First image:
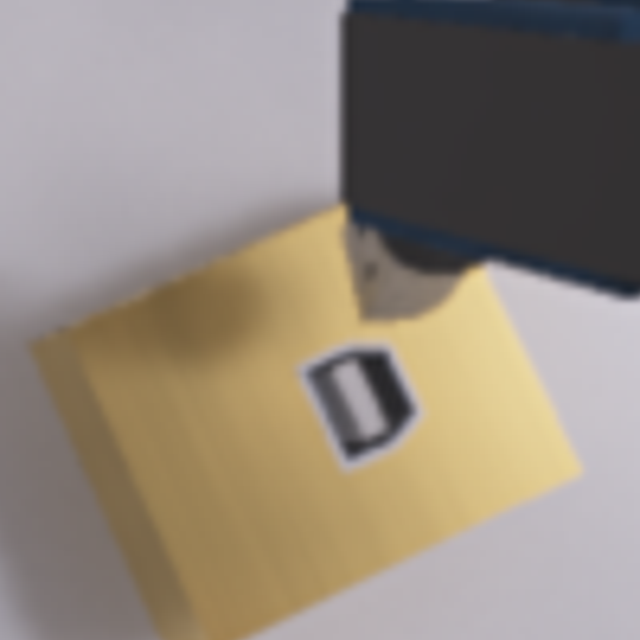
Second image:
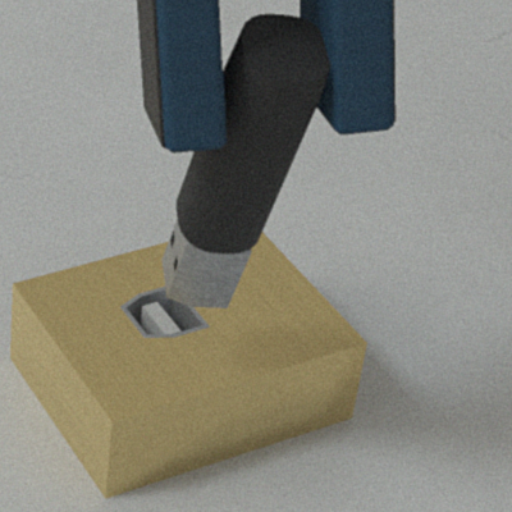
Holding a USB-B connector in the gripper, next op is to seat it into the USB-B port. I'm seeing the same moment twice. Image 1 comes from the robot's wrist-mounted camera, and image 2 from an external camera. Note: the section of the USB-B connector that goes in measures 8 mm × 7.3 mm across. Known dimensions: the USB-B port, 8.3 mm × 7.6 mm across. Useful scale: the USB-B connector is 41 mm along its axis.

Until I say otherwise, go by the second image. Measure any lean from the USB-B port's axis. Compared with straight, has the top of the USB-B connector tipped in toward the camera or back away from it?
It has tipped 14.5 degrees in toward the camera.
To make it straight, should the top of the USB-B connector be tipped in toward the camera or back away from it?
It should be tipped 14.5 degrees back away from the camera.
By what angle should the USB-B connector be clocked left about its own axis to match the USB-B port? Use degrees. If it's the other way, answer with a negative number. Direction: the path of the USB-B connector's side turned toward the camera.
-20.5
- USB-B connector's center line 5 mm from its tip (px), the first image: (409, 251)
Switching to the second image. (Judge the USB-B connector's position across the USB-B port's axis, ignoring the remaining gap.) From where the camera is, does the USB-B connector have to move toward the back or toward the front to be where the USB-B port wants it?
back
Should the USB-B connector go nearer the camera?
No
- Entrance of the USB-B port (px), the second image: (162, 313)
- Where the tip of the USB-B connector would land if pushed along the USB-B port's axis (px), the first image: (334, 292)
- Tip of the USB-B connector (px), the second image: (193, 280)
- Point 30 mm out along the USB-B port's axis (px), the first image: (521, 372)
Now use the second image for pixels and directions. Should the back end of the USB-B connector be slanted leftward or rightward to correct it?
It should be slanted leftward.
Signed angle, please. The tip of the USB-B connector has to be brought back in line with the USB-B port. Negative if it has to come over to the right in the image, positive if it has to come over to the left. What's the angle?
-9.1°
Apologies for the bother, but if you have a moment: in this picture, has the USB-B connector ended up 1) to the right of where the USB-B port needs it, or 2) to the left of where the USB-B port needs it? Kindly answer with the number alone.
1
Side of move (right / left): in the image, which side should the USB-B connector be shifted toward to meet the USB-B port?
Left
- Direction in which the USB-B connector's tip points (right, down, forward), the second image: [-0.15, 0.61, 0.77]
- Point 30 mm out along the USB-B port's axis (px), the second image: (181, 120)
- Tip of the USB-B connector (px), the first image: (393, 275)
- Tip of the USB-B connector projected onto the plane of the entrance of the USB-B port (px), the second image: (184, 360)
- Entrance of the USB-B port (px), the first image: (363, 398)
